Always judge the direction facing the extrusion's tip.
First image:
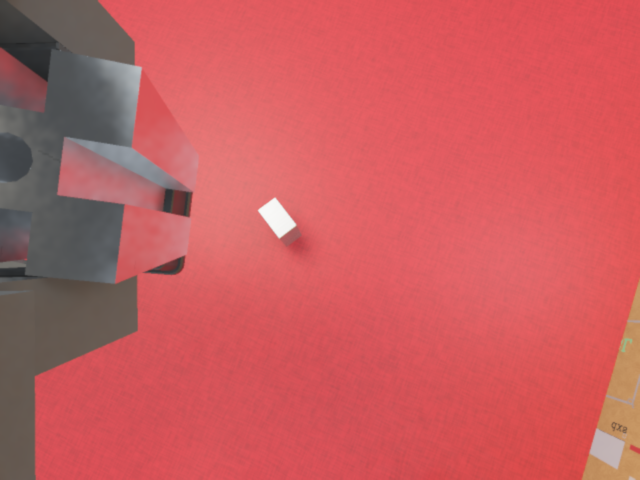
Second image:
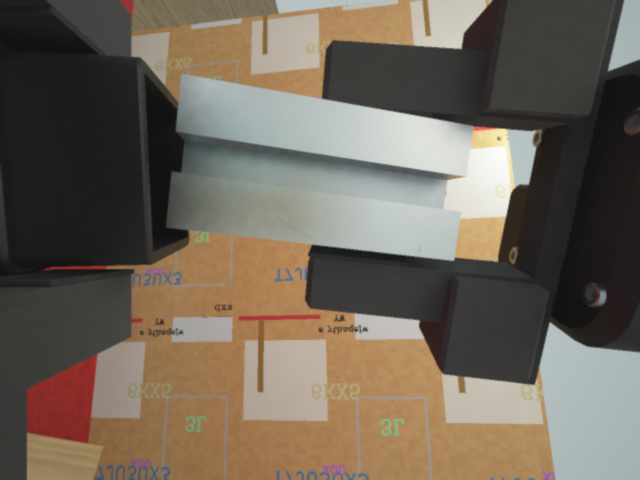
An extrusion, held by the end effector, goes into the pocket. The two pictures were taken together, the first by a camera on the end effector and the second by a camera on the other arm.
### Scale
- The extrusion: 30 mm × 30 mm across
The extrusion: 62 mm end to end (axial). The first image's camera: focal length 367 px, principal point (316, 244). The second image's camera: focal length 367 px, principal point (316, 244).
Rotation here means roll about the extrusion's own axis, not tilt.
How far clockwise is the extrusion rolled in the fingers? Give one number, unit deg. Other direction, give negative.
-8
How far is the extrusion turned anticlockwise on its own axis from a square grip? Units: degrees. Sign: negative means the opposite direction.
8
